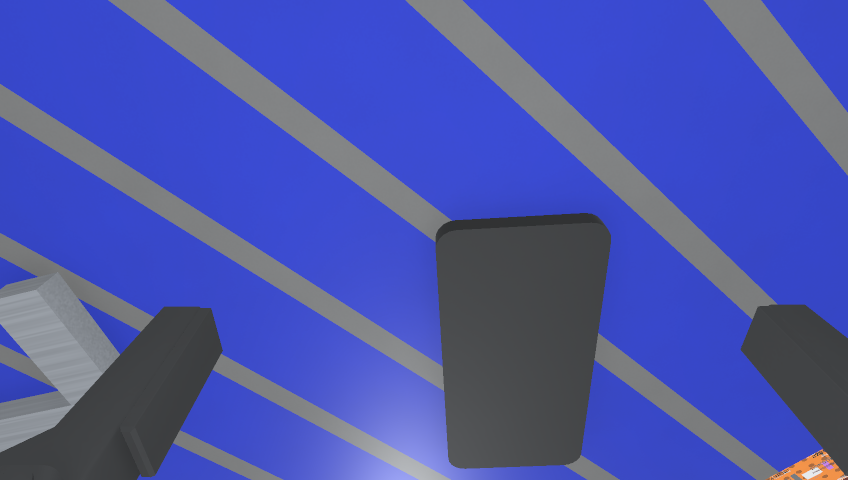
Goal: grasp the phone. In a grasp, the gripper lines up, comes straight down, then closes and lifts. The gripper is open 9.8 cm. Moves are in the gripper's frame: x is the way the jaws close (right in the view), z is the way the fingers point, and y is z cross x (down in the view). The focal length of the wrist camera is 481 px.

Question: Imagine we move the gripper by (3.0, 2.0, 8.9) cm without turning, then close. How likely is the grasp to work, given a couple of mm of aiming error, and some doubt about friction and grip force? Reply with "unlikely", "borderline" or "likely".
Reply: unlikely

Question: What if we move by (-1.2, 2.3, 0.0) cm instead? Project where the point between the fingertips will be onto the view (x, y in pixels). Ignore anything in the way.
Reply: (417, 415)

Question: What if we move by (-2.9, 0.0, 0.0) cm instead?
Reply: (324, 328)

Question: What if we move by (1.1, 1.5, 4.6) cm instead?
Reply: (501, 263)

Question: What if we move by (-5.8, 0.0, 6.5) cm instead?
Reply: (270, 191)
